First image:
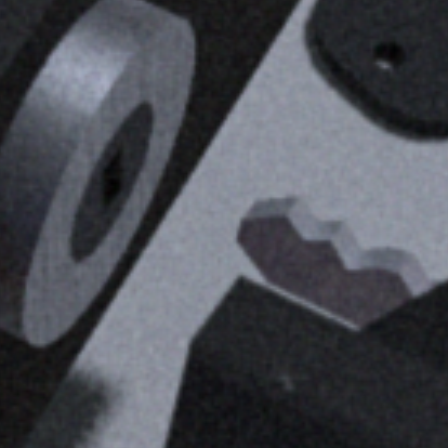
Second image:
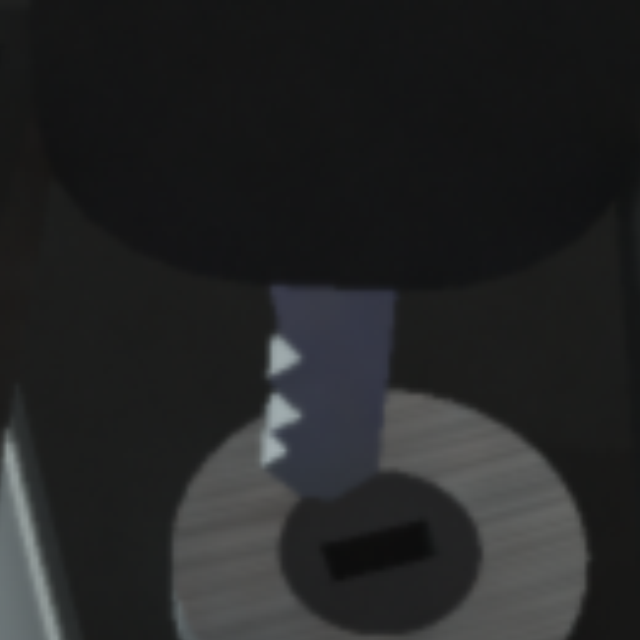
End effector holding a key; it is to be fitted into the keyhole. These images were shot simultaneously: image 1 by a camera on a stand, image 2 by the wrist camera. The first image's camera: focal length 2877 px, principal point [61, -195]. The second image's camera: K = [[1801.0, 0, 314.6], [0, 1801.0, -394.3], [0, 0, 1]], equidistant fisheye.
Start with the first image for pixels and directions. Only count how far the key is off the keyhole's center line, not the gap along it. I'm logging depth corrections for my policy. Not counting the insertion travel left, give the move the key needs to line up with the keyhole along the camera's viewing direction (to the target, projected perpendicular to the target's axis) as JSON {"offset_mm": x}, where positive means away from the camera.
{"offset_mm": 4}
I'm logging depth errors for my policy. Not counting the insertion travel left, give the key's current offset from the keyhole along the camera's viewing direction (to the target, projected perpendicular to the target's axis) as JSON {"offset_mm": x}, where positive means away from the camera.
{"offset_mm": -4}
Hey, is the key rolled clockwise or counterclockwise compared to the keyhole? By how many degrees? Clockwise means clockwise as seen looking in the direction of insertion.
clockwise, 19.5 degrees
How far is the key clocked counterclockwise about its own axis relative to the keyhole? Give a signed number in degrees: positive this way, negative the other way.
-19.5
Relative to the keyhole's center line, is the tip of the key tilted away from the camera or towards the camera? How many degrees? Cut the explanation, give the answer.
away, 0.2 degrees
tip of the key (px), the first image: [245, 220]
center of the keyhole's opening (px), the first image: [112, 182]
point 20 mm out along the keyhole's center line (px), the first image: [363, 302]
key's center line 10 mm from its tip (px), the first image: [376, 282]
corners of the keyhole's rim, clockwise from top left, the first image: [122, 141], [121, 192], [102, 222], [102, 171]
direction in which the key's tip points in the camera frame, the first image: [-0.87, -0.38, 0.32]
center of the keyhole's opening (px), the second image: [380, 550]
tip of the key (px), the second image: [318, 480]
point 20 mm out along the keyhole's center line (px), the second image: [399, 361]
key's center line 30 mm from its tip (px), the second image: [337, 116]
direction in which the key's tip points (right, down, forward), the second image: [-0.03, 0.87, 0.48]
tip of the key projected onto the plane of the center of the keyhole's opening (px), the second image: [313, 575]
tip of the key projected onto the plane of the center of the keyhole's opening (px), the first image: [108, 155]
